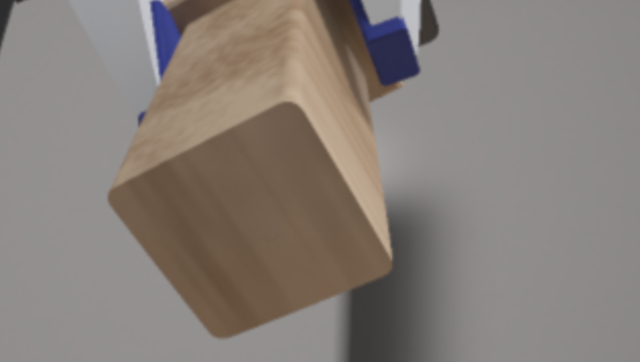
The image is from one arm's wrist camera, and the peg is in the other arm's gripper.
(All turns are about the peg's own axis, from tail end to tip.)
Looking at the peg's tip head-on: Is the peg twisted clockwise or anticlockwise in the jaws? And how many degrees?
anticlockwise, 8°
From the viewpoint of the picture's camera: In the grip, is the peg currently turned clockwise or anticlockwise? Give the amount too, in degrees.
anticlockwise, 8°
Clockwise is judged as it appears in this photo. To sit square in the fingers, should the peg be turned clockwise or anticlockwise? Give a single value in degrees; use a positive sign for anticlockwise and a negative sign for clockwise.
-8
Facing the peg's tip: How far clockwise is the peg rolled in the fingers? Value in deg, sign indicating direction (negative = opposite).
-8
